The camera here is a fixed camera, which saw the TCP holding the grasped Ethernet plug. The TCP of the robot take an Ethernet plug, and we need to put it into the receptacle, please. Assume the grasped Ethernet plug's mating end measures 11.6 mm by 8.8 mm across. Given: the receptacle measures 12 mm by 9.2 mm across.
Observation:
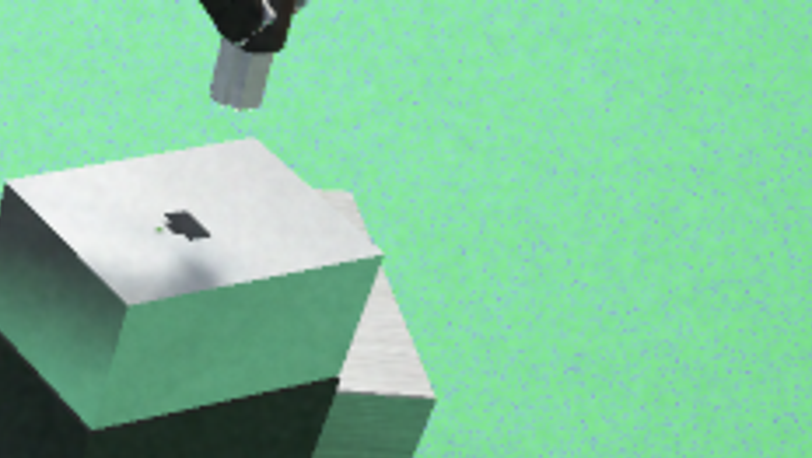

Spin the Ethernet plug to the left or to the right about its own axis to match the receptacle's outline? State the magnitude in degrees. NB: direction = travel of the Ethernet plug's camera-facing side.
Unclear from this view: probably between 21 deg left and 12 deg right. I'd look again from closer, or from another side.
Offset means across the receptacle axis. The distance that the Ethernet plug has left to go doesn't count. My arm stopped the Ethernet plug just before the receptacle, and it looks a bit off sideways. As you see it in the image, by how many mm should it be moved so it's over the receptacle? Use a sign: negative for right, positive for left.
+2 mm
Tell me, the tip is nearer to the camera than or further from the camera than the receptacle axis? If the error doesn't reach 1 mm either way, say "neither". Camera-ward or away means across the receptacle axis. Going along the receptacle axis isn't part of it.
Further
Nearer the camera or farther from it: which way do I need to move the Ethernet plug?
Nearer the camera.
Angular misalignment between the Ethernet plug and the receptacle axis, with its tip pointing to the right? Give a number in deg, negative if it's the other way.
+3
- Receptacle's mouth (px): [187, 225]
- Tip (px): [234, 99]
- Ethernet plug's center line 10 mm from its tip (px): [244, 58]
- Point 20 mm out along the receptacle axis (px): [210, 151]
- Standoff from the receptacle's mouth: 30 mm
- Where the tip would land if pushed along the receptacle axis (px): [200, 210]
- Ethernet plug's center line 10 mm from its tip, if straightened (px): [246, 60]
